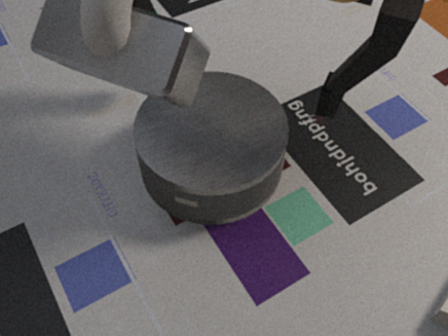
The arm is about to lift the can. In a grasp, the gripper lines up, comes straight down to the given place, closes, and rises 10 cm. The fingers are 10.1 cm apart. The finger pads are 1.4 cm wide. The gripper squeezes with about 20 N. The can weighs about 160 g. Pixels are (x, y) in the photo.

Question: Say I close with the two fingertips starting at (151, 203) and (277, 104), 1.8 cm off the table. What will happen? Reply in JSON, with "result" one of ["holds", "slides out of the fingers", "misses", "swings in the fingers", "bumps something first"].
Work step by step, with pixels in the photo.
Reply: Way in: clear.
The fingers overlap it by 1.7 cm from their tips.
Width at the pads: 8.4 cm
Once gripped, the pads press on it head-on.
Weight: about 160 g
Center of mass: (211, 144), 0.6 cm horizontally from the middle of where it's gripped
The pads can hold that.
Answer: {"result": "holds"}
